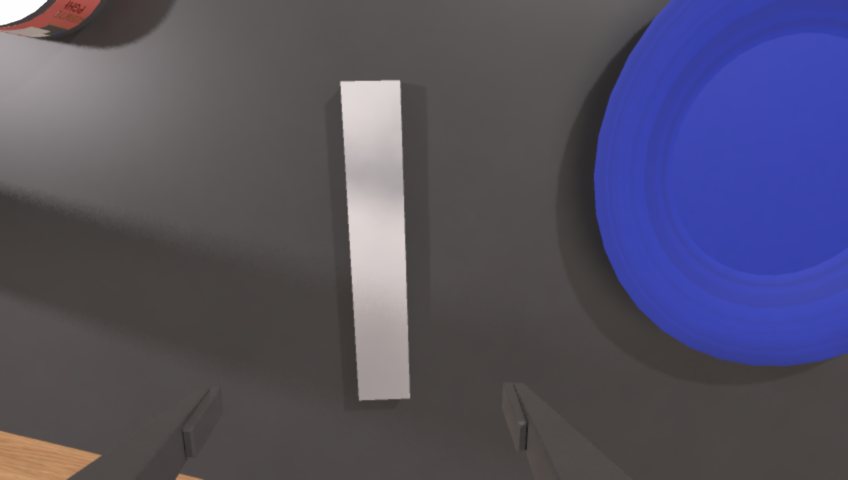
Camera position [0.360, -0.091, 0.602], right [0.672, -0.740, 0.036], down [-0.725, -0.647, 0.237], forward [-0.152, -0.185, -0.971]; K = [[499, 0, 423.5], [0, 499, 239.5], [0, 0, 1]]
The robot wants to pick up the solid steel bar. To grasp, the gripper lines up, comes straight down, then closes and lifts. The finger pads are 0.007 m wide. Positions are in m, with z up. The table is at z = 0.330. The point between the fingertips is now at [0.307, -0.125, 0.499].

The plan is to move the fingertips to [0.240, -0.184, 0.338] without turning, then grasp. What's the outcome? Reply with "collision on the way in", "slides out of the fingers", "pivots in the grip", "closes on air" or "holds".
pivots in the grip

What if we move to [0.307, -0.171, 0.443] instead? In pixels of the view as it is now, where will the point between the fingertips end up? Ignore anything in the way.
[473, 388]

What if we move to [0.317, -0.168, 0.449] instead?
[491, 372]

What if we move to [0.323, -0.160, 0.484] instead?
[506, 401]

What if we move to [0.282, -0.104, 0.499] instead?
[220, 416]
